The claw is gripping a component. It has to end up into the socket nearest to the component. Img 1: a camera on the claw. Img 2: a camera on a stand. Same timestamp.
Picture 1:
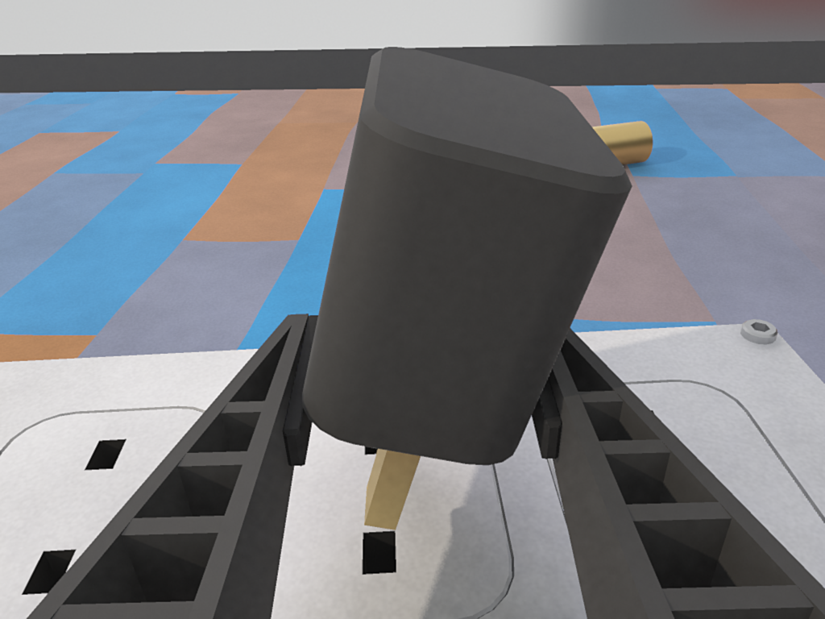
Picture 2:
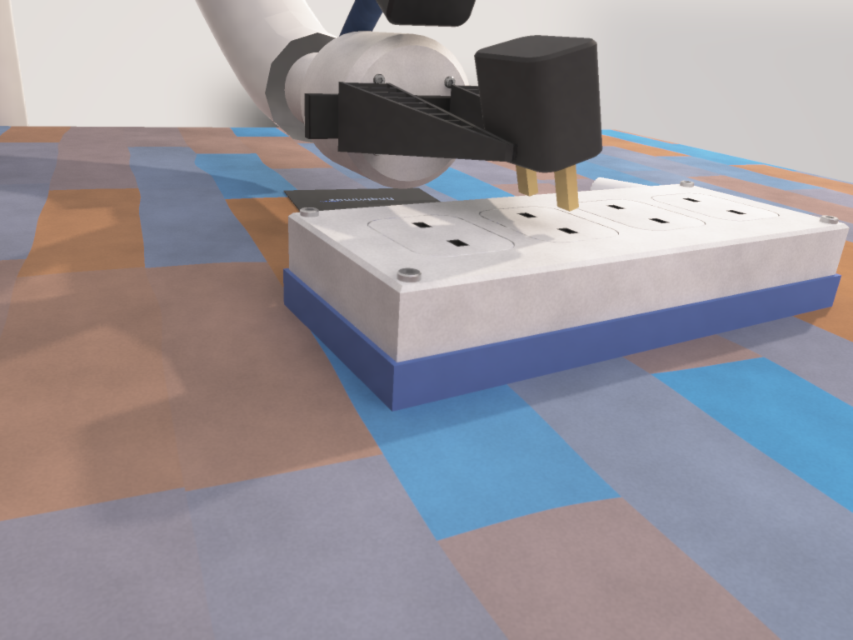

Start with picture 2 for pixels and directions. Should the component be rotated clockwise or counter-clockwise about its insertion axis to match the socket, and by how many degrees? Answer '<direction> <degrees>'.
counter-clockwise 2.2

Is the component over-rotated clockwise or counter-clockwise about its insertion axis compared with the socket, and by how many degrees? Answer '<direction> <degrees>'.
clockwise 2.2

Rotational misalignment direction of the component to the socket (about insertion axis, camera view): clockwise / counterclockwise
clockwise

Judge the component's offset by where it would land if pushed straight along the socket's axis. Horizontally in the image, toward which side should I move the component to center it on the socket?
The right.

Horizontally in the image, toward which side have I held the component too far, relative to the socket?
The left.

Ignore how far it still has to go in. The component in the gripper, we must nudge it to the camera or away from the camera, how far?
Away from the camera, 0.7 mm.

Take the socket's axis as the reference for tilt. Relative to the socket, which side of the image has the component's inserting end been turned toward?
Right

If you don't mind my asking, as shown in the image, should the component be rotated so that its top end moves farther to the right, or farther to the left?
Its top end should move 11.9° farther to the right.

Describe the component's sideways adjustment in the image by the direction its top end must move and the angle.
Right, 11.9°

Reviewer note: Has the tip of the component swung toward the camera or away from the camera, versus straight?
The tip has swung 10.2° away from the camera.

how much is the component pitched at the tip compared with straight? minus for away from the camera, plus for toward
-10.2°

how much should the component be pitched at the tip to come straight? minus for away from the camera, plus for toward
+10.2°
